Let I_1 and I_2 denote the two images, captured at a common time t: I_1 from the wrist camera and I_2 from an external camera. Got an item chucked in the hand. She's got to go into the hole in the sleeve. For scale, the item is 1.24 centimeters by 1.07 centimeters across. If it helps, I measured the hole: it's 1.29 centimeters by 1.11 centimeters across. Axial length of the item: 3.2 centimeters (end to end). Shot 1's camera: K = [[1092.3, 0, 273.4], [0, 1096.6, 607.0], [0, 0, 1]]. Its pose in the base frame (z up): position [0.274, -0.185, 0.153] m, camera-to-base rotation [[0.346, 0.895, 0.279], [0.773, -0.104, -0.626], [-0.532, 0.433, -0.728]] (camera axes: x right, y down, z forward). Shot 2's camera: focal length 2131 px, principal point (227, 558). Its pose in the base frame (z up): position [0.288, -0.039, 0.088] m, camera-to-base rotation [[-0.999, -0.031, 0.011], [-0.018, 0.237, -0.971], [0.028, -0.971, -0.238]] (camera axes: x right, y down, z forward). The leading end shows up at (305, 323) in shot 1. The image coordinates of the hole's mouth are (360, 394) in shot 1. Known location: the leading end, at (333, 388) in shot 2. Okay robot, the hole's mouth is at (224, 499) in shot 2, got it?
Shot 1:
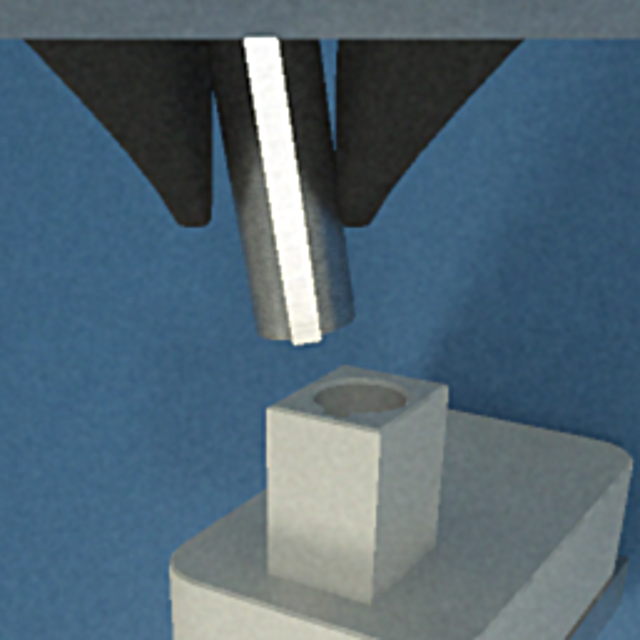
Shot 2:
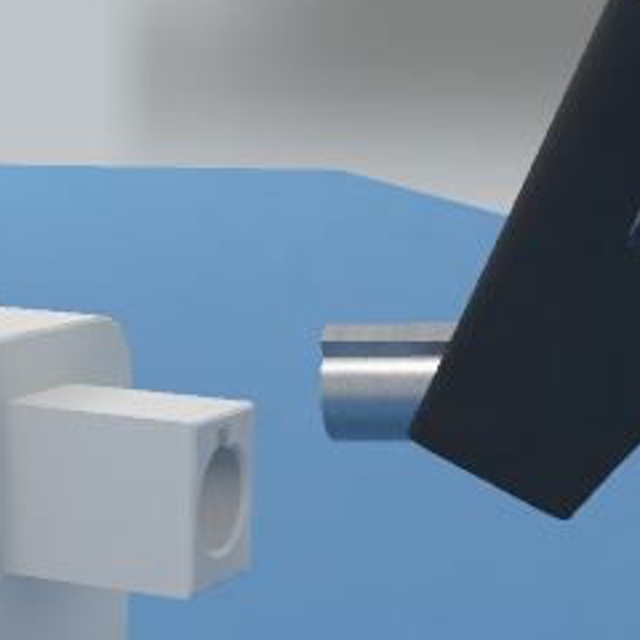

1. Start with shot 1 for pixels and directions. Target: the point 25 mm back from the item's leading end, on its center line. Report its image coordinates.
(265, 63)
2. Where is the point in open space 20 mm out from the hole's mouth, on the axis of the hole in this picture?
(367, 220)
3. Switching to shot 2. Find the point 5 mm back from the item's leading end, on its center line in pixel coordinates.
(382, 387)
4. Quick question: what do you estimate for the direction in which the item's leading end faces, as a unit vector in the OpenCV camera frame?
[-0.96, -0.02, 0.29]
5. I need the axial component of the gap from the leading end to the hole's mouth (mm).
12 mm
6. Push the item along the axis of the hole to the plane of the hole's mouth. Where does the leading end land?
(228, 377)
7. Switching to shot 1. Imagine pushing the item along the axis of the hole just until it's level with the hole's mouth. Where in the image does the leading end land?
(303, 428)
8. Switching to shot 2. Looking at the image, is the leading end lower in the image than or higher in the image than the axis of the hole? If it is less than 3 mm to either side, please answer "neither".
higher
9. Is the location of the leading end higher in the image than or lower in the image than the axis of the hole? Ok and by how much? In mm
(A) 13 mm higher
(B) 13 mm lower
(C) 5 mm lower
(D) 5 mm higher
A
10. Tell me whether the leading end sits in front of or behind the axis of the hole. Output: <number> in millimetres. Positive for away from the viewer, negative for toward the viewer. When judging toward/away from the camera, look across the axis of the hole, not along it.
-2
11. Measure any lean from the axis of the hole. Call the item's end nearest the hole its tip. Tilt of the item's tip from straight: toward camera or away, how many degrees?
Toward, 8°
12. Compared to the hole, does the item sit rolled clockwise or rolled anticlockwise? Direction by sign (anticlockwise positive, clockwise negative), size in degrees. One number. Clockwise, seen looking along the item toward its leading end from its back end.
32
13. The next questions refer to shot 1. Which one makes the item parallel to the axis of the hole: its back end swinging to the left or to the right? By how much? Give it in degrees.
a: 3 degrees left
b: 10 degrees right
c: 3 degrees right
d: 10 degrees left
b
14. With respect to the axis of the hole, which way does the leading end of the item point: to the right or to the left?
right
